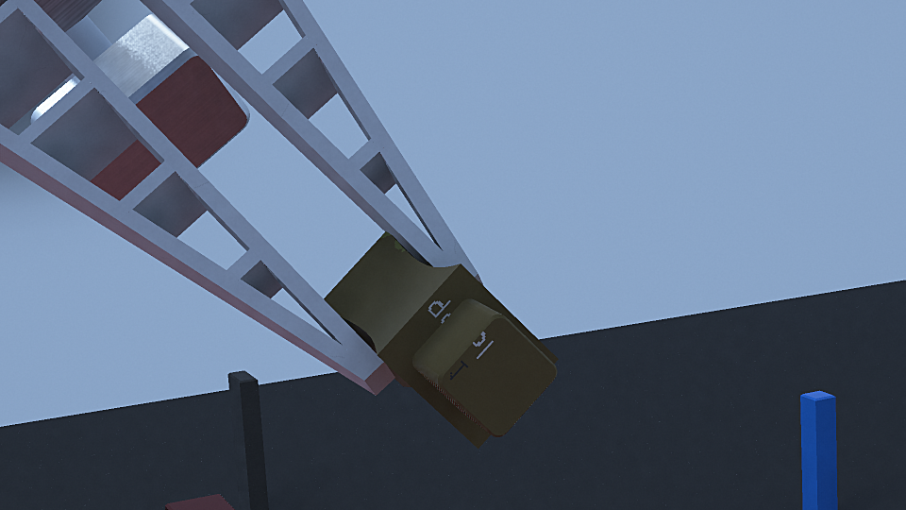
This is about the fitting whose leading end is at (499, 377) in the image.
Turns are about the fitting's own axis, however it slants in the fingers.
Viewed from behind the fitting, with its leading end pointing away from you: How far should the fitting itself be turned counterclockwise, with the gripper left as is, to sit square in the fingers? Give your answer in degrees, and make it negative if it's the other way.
+5
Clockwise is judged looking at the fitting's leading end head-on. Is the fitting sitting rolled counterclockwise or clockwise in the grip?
counterclockwise
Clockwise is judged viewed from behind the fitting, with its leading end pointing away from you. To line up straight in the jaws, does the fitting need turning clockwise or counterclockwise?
counterclockwise
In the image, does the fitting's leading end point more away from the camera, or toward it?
toward
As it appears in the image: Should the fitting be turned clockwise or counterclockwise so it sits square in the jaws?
clockwise
